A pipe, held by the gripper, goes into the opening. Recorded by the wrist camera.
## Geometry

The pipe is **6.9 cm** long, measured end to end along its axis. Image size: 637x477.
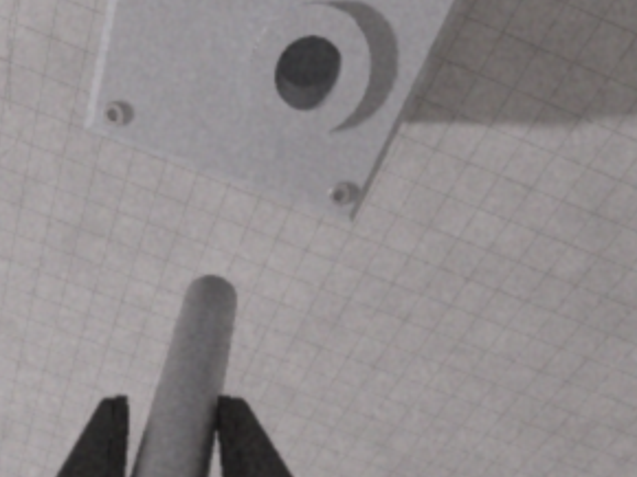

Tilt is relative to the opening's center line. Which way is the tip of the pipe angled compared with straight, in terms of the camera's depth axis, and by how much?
Away from the camera, 3°

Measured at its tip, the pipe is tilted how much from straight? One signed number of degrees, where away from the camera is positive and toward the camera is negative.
+3°

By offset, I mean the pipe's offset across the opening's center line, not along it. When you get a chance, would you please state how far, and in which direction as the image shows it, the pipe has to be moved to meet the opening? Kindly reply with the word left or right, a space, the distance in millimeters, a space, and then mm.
right 12.7 mm

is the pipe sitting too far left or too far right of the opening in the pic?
too far left

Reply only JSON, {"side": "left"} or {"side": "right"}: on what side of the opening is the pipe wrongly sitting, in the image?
{"side": "left"}

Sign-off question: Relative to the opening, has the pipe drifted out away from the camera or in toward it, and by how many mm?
Out away from the camera, 42.3 mm
